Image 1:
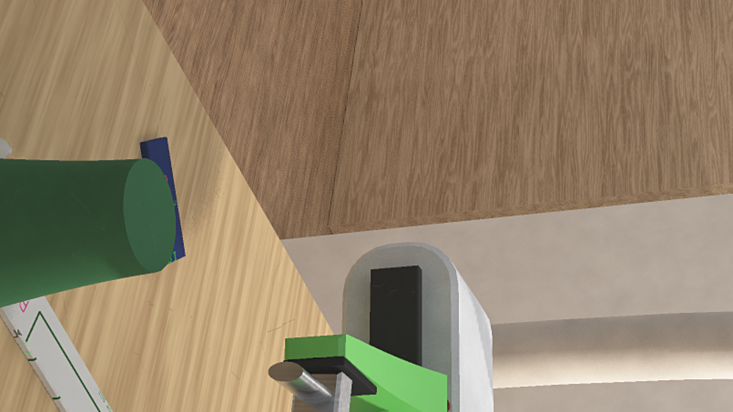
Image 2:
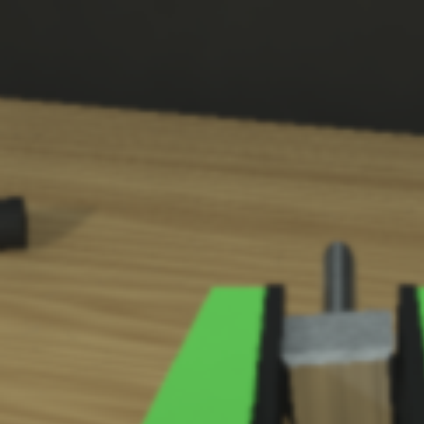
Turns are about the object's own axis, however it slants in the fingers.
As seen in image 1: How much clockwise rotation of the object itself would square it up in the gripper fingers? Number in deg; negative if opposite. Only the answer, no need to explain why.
-5
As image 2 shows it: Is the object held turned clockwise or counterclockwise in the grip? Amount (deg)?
5° counterclockwise
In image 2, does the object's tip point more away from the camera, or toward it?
away
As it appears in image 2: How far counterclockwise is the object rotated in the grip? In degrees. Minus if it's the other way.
5
